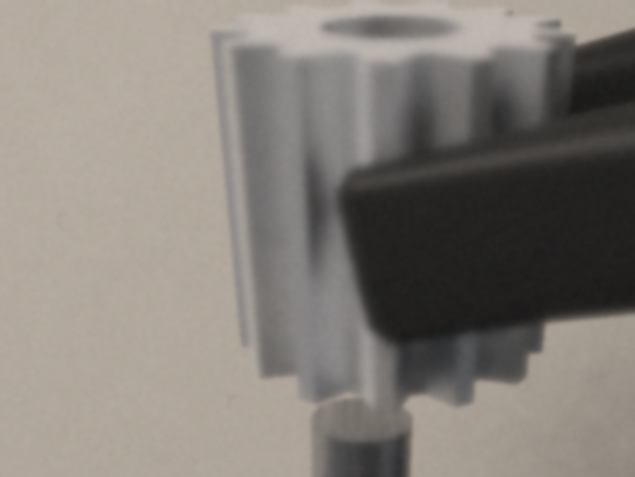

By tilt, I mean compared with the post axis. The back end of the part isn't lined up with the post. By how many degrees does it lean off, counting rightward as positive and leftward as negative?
-2°

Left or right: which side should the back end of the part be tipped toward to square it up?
Right

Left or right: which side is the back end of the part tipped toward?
Left

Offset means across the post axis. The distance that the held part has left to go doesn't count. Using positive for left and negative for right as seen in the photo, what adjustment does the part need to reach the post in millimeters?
+2.2 mm

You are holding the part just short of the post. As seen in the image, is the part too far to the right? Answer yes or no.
Yes

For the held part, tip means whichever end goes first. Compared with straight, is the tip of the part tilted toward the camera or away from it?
The tip is tilted 5° away from the camera.

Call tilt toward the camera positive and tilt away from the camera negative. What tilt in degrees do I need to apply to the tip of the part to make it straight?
+5°

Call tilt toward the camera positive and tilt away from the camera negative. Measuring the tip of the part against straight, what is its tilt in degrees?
-5°
